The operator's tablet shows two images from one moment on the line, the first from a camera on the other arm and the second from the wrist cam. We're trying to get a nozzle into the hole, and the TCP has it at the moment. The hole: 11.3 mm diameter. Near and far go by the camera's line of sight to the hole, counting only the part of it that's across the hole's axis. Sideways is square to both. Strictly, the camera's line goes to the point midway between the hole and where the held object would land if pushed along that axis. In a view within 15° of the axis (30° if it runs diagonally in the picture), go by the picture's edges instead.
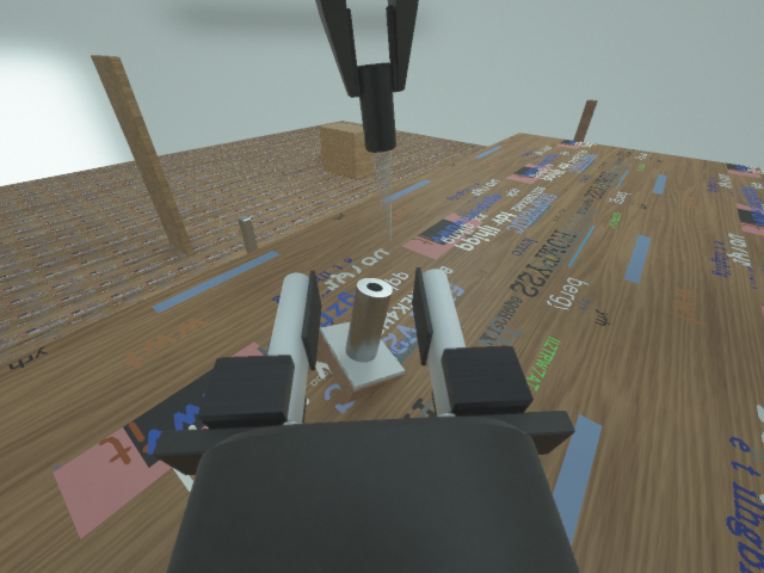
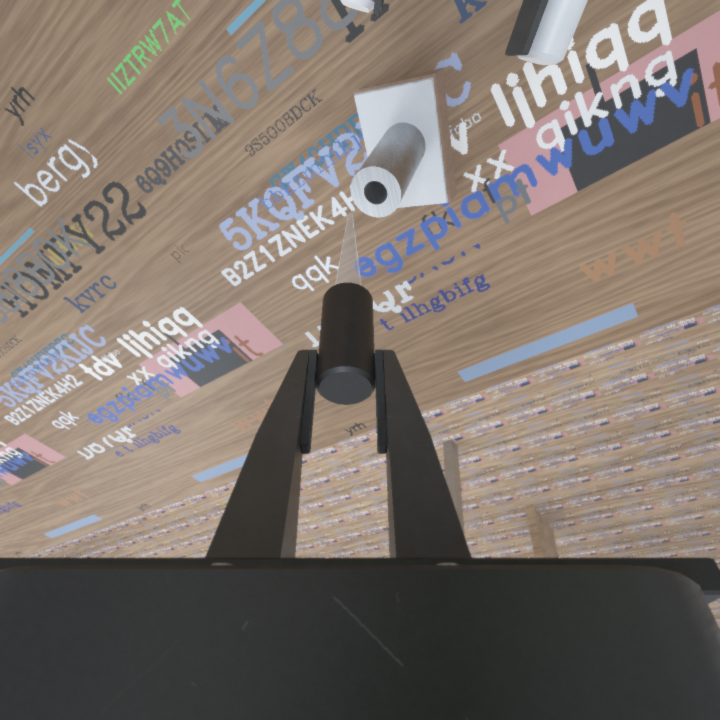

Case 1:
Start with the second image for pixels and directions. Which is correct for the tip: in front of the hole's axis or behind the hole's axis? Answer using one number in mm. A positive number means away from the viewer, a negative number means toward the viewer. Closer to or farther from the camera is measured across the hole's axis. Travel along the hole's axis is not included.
-7.3

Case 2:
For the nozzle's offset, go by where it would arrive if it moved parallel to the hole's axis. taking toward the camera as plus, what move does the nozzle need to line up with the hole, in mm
-7.3 mm

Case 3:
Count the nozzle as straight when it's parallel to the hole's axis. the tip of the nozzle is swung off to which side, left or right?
left

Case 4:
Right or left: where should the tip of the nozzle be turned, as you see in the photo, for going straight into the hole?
right

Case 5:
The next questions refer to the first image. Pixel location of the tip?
(389, 241)

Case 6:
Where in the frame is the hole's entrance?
(374, 287)

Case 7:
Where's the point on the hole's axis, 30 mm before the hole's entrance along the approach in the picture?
(383, 246)

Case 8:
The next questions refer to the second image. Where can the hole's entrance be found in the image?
(375, 192)

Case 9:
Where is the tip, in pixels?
(350, 215)

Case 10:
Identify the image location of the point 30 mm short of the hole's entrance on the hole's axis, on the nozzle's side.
(356, 224)

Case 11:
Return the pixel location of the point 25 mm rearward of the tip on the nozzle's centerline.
(349, 252)

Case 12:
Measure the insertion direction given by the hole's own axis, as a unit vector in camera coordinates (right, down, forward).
[0.29, -0.69, 0.67]

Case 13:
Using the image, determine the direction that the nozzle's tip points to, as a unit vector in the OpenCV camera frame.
[0.00, -0.74, 0.67]

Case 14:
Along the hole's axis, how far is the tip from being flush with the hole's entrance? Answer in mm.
37.7 mm

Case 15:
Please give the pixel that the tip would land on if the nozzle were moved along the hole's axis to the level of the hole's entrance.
(375, 175)

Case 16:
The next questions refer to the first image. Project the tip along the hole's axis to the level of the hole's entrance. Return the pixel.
(378, 294)

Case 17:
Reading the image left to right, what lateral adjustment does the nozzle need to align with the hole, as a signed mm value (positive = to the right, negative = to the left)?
-3.2 mm
